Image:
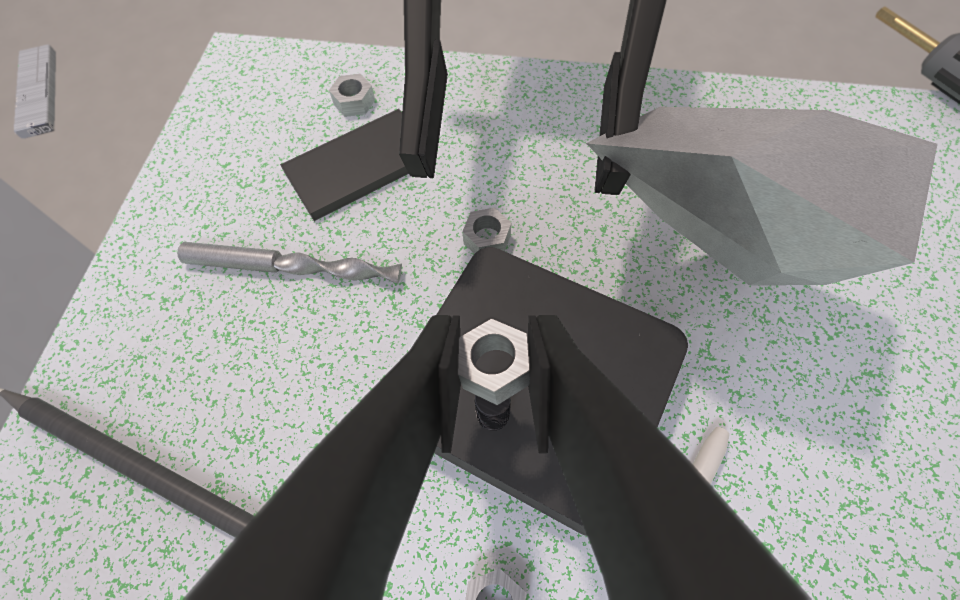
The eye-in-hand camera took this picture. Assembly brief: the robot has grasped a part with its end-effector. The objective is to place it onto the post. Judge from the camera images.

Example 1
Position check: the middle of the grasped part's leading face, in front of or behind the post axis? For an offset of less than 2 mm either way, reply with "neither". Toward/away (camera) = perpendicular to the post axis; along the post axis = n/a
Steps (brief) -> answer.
Lower end at (495, 369), post at (492, 398)
Gap along the axis ≈ 20.4 mm
Pushed straight on, it lands at (495, 390)
Its miss has a component of 7.8 px away from the viewer
Scale that way ≈ 3.01 px/mm
Offset = 7.8 / 3.01 = 2.6 mm
Final answer: Behind
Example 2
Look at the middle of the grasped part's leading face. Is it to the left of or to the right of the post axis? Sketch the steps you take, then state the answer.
Lower end at (495, 369), post at (492, 398)
Gap along the axis ≈ 20.4 mm
Pushed straight on, it lands at (495, 390)
Its miss has a component of 3.1 px to the right
Scale that way ≈ 3.1 px/mm
Offset = 3.1 / 3.1 = 1.0 mm
Final answer: Right
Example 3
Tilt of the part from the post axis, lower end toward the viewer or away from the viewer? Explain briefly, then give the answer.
Lower end at (495, 369)
10 mm back along its center line: (492, 354)
If it were straight, that would be at (495, 357)
The difference has a component of 3.1 px away from the viewer
At about 3.42 px/mm, that's 3.1 / 3.42 = 0.9 mm
Its rear end leans asin(0.9 / 10) = 5° that way, so its lower end points toward the viewer
Final answer: Toward
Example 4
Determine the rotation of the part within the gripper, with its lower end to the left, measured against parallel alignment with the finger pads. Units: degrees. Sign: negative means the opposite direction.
-5
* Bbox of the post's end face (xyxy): [475, 381, 510, 415]
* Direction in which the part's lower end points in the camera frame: [0.11, 0.53, 0.84]
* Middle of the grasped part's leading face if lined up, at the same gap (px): (492, 377)
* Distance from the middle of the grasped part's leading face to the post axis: 2.8 mm
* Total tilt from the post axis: 7°
